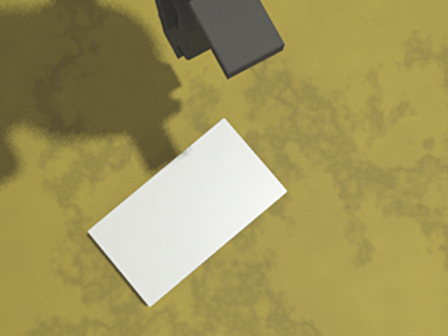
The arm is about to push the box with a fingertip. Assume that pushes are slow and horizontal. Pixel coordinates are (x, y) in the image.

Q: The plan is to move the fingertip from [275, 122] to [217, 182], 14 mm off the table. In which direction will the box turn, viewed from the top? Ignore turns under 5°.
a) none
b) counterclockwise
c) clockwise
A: a
